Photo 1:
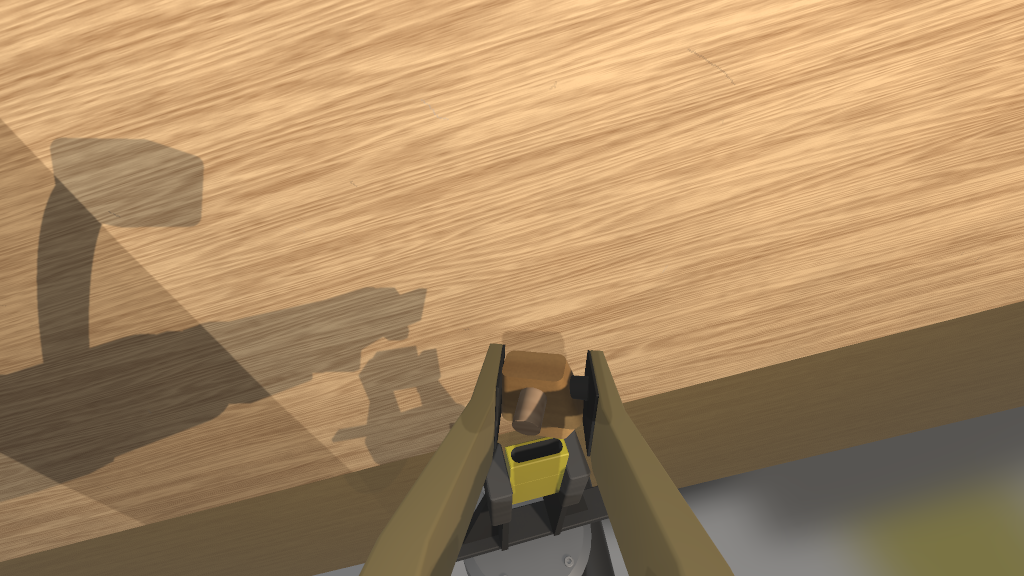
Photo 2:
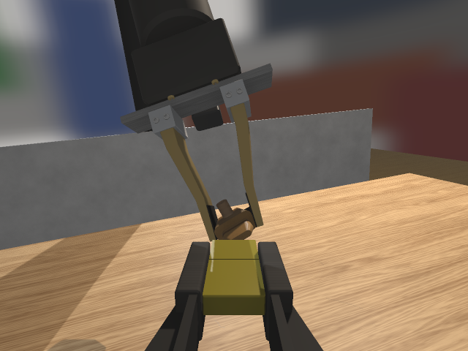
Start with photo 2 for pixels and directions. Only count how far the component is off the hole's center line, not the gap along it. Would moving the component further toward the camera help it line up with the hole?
Yes
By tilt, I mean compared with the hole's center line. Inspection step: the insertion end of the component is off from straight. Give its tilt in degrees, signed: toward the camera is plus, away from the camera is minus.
6°
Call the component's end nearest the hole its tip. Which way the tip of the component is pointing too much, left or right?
It points too much to the right.
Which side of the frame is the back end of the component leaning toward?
Left
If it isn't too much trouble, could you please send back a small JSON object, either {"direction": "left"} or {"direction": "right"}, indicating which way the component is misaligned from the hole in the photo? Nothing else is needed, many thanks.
{"direction": "right"}
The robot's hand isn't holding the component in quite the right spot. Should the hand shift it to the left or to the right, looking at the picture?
It should shift it to the left.
